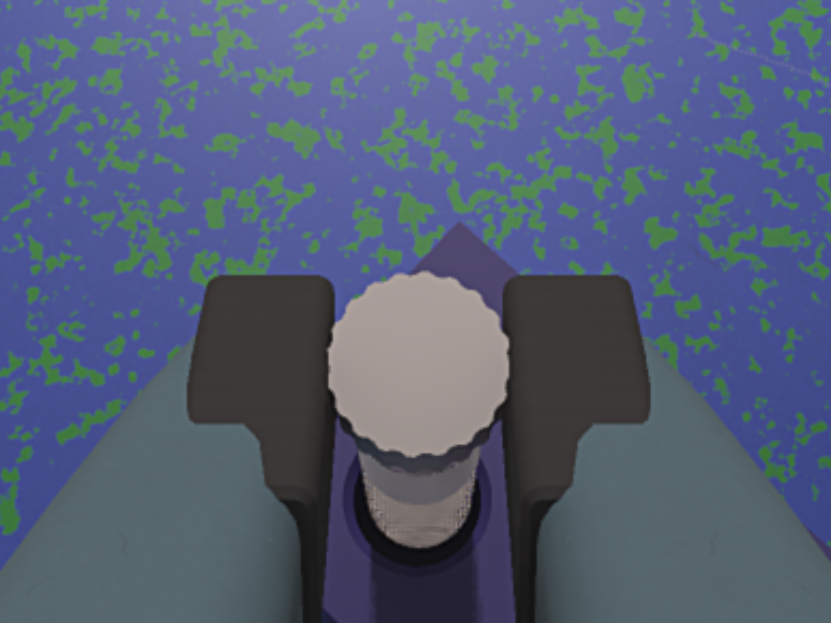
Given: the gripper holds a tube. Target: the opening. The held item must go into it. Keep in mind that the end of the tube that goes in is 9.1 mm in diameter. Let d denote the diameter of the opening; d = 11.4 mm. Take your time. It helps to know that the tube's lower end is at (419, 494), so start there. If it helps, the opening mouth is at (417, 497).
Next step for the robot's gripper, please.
It's lined up and straight, so slide it straight in.
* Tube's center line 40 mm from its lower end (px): (418, 393)
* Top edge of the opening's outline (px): (417, 432)
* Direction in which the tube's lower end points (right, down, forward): [0.00, 0.44, 0.90]
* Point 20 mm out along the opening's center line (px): (417, 454)

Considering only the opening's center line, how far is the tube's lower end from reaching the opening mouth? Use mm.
Can't tell exactly when looking along the axis: about 0 to 10 mm. A side view would help.
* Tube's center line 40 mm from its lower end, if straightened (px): (419, 392)
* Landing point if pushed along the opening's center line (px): (419, 497)
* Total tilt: 0°
